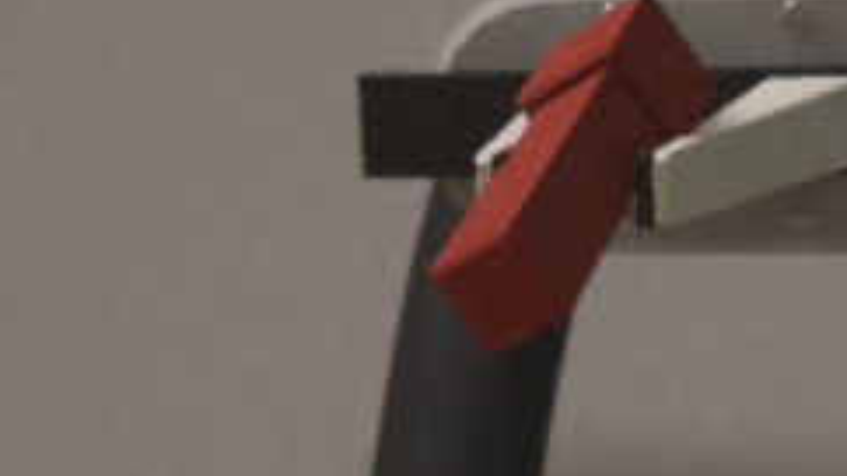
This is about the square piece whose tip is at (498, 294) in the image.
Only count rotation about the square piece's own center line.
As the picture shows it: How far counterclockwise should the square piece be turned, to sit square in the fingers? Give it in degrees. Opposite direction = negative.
-31.0
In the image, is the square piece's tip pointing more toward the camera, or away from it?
toward
